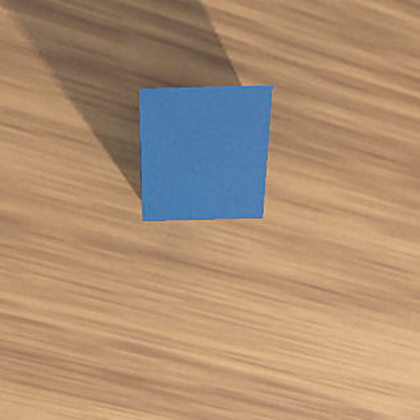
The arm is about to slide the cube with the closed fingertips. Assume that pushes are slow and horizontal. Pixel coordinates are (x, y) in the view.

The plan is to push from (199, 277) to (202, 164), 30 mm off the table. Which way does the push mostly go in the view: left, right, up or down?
up

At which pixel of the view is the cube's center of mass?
(196, 152)

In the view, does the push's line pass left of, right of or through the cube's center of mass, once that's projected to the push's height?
Through it

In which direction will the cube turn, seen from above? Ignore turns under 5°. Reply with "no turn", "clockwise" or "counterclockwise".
no turn
